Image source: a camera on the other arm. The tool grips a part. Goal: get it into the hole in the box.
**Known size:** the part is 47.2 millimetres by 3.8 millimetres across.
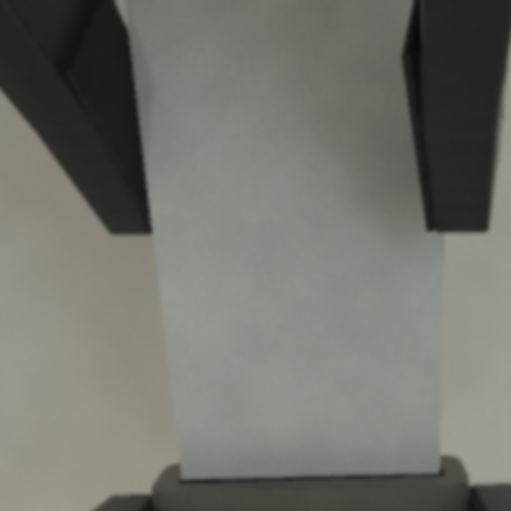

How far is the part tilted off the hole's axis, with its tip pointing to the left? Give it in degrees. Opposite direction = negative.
0
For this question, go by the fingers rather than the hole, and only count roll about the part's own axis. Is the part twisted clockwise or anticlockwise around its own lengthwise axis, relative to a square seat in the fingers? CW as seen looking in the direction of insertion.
Anticlockwise
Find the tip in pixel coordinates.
[311, 473]
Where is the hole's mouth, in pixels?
[313, 475]
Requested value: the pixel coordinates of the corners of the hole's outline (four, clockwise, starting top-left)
[183, 474], [443, 466], [446, 475], [177, 483]
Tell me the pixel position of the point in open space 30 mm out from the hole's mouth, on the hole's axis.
[304, 305]
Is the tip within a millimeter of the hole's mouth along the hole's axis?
Yes
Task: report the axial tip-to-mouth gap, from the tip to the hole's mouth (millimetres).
0.3
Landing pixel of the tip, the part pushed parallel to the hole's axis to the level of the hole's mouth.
[312, 475]
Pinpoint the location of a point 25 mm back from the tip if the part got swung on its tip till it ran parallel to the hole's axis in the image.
[304, 334]
